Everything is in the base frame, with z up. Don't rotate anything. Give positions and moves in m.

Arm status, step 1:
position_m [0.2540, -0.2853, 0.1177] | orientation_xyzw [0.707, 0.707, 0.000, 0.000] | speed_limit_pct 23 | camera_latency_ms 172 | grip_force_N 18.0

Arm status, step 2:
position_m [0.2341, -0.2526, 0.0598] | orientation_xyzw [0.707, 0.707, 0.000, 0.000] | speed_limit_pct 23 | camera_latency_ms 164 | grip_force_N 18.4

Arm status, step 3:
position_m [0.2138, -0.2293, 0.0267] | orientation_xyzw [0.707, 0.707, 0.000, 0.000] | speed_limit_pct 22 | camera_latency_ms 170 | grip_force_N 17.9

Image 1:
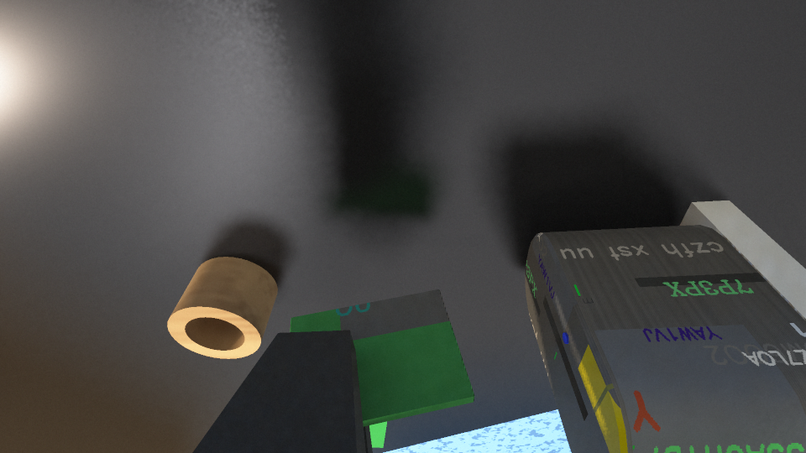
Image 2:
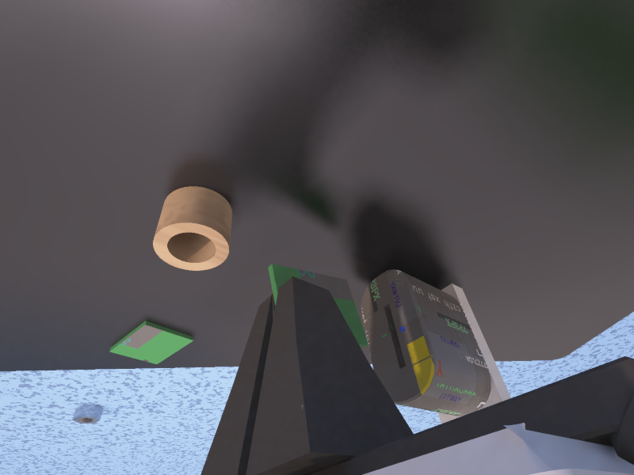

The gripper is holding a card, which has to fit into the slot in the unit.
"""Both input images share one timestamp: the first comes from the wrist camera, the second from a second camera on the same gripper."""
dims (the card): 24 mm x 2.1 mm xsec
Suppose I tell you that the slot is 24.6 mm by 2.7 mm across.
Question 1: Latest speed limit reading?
22%
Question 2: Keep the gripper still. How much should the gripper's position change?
[0.0000, 0.0000, 0.0000]
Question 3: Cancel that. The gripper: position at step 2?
[0.2341, -0.2526, 0.0598]
